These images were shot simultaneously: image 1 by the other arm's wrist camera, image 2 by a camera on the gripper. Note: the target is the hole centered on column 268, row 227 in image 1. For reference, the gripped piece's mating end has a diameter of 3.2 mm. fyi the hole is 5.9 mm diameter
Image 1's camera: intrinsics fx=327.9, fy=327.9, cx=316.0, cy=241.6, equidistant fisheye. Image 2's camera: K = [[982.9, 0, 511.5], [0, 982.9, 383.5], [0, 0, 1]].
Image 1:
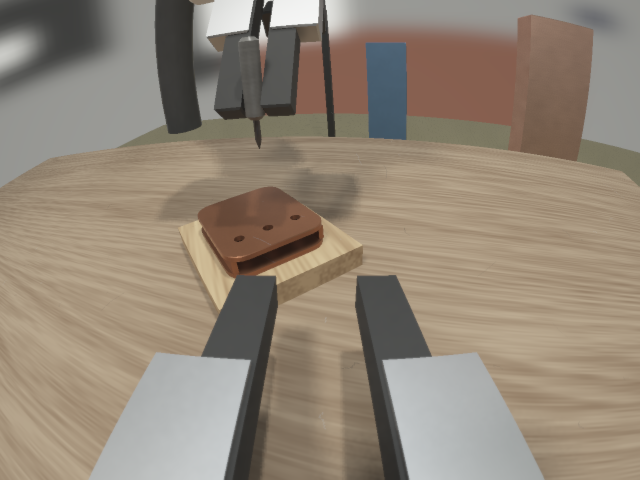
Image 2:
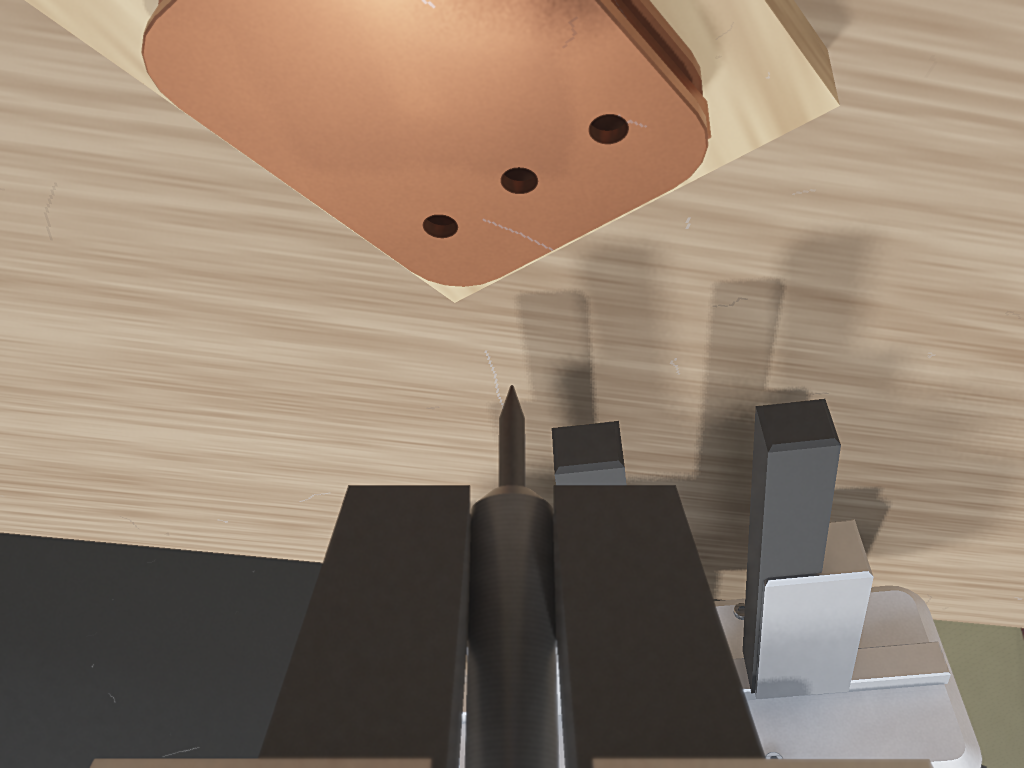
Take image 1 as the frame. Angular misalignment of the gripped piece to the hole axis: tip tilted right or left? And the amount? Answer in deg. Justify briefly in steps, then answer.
Tip at [259, 149]
50 mm back along its center line: [249, 49]
If it were straight, that would be at [245, 49]
The difference has a component of 3.2 px right
At about 2.19 px/mm, that's 3.2 / 2.19 = 1.5 mm
Its rear end leans asin(1.5 / 50) = 2° that way, so its tip points left
=> 2° left
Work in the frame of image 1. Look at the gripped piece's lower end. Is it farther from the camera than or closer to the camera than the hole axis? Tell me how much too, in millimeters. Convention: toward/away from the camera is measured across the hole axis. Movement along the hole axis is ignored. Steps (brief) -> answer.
Image 1: tip at [259, 149], hole at [268, 227]
Image 2: tip at [512, 386], hole at [519, 180]
Let g be the gap along the axis, d the offset away from image 1's camera, and s the offset to the right in image 1
s ≈ 2.3 mm
In image 1 it looks 39.4 mm out along the axis: 0.87 g + 0.5 d = 39.4
In image 2 it looks 25.4 mm out along the axis: 0.72 g - 0.65 d - 0.25 s = 25.4
Solving: g = 41.7 mm, d = 6.2 mm
=> 6.2 mm farther
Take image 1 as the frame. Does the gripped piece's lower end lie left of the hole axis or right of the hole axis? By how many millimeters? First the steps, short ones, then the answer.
Tip at [259, 149], hole at [268, 227]
Gap along the axis ≈ 42.0 mm
Pushed straight in, it lands at [271, 221]
Its miss has a component of 4.2 px right
Scale that way ≈ 1.83 px/mm
Offset = 4.2 / 1.83 = 2.3 mm
=> 2.3 mm right
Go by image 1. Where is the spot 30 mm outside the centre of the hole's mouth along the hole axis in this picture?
[259, 176]
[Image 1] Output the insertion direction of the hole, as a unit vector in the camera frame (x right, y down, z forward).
[0.08, 0.83, 0.55]
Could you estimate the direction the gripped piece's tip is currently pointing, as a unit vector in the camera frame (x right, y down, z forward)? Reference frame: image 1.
[0.05, 0.83, 0.56]
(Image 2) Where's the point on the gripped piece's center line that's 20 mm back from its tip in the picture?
[512, 532]
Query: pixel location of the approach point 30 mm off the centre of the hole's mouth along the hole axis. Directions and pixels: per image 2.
[513, 339]
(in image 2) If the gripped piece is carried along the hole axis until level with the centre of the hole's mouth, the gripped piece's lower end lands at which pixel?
[520, 149]
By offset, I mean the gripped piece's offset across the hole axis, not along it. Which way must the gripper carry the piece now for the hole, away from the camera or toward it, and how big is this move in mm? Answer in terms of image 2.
Away from the camera, 6.6 mm.
